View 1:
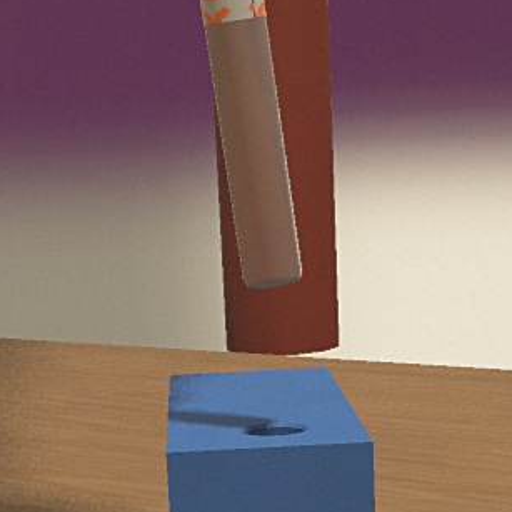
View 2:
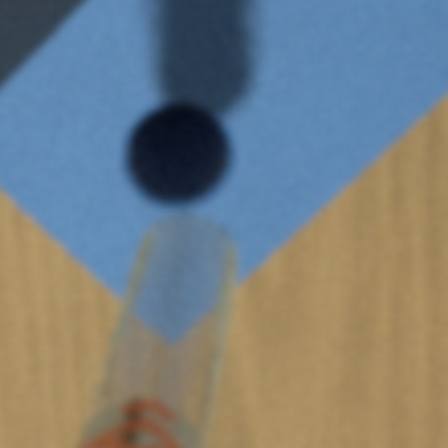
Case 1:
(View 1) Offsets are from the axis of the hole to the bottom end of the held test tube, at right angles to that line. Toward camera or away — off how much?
1 mm toward the camera.

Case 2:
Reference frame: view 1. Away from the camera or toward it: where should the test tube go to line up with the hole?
Away from it

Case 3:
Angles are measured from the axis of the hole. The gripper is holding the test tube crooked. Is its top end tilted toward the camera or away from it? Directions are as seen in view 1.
toward

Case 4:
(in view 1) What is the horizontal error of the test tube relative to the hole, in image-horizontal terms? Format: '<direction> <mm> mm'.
right 1 mm

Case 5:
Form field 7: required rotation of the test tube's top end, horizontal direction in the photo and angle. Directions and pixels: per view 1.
Right, 6°
